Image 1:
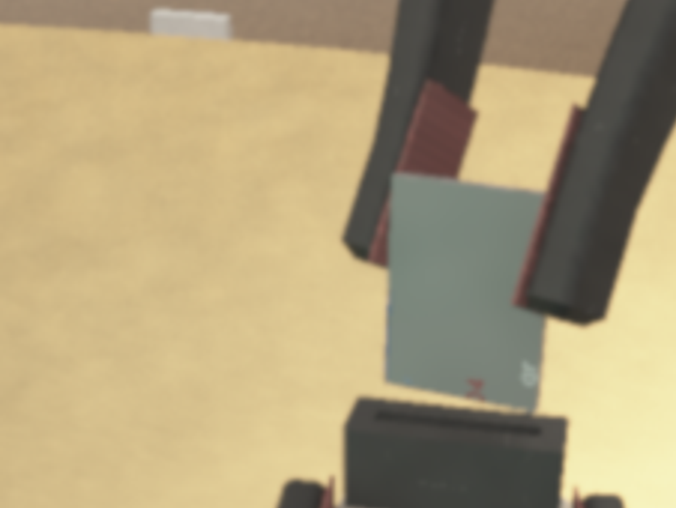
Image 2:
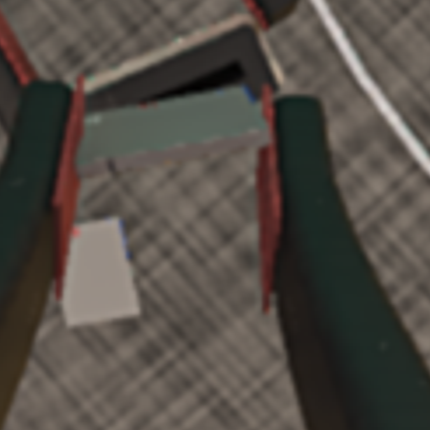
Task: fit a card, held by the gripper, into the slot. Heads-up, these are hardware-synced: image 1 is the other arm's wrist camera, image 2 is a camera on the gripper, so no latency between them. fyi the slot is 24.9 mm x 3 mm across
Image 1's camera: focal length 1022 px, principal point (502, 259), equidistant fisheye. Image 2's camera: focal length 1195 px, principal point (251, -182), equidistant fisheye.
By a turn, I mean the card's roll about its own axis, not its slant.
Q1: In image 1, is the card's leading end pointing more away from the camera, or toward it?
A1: Away

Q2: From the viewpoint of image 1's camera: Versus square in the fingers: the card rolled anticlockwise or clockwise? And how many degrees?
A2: 14 degrees anticlockwise

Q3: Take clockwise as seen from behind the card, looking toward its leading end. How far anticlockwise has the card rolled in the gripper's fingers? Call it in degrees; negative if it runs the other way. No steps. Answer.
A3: 14

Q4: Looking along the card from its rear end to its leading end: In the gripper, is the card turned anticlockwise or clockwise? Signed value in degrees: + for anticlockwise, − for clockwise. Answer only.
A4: 14

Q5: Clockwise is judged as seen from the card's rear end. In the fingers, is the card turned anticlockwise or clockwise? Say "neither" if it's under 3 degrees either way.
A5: Anticlockwise
